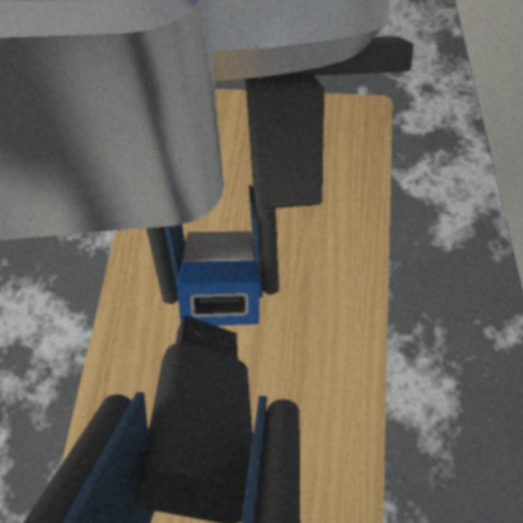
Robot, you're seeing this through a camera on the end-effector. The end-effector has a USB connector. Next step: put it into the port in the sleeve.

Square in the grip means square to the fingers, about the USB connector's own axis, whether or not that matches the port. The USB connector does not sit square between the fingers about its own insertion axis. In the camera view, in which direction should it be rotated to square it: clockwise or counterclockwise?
Counterclockwise

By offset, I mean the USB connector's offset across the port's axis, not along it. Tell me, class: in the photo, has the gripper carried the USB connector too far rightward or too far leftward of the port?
It has carried it too far leftward.

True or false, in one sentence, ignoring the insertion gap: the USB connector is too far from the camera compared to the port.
False, it is not too far from the camera.

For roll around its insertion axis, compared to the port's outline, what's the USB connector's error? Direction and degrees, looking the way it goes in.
Clockwise 24.9°

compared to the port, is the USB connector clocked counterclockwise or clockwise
clockwise

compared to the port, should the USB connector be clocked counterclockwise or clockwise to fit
counterclockwise
